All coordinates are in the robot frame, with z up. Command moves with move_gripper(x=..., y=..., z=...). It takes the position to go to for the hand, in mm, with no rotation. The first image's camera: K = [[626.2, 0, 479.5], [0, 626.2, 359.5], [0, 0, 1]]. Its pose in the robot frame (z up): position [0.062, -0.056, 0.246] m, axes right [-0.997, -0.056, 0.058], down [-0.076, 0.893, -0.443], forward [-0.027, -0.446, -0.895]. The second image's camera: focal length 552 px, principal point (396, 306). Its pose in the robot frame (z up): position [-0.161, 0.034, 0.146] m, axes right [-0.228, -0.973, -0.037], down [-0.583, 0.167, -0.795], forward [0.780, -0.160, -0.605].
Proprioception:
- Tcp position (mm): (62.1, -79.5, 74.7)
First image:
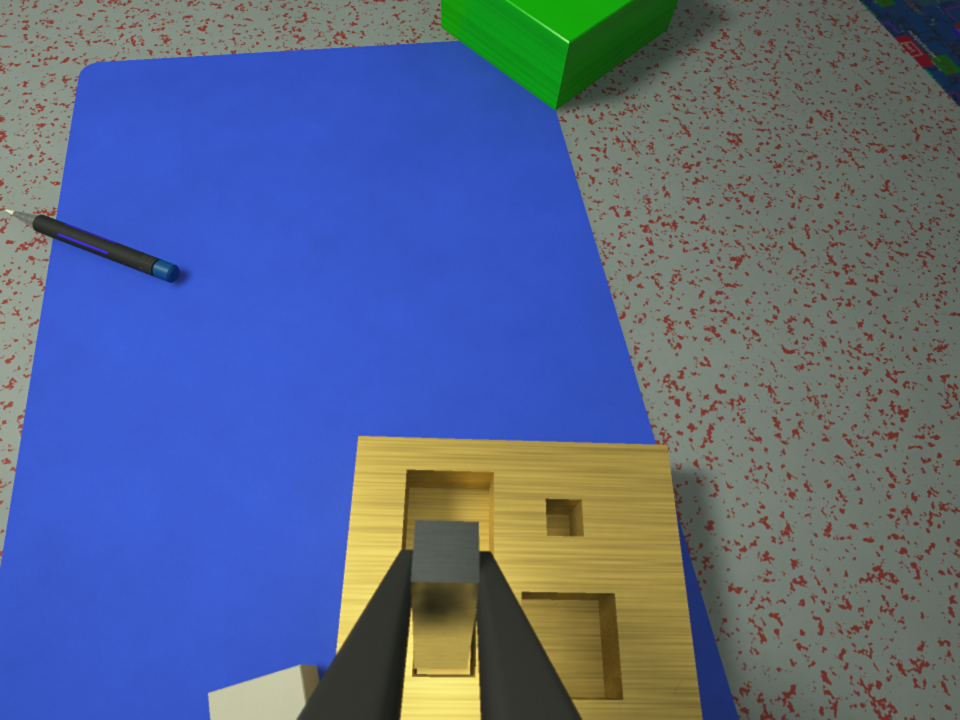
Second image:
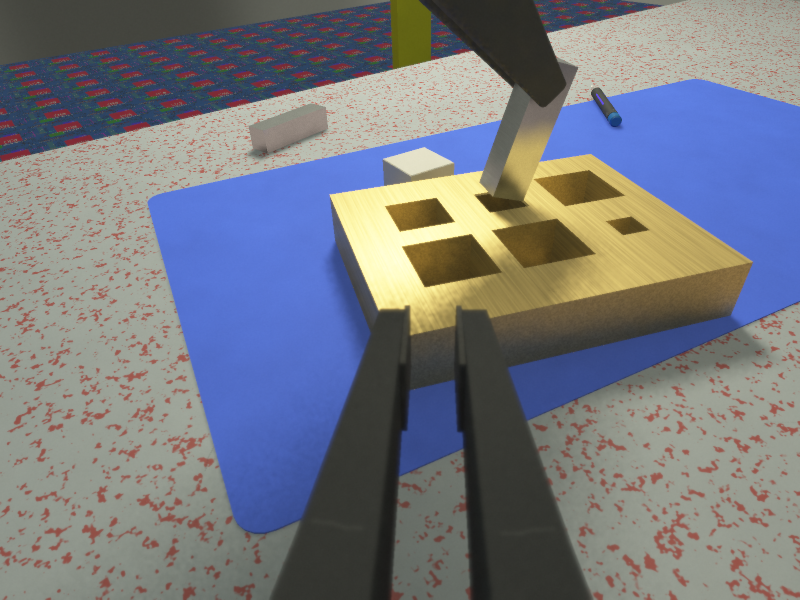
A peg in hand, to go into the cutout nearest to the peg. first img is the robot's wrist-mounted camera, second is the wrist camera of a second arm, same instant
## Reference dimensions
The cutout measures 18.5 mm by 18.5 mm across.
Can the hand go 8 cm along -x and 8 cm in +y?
move_gripper(x=-17.9, y=0.5, z=74.7)
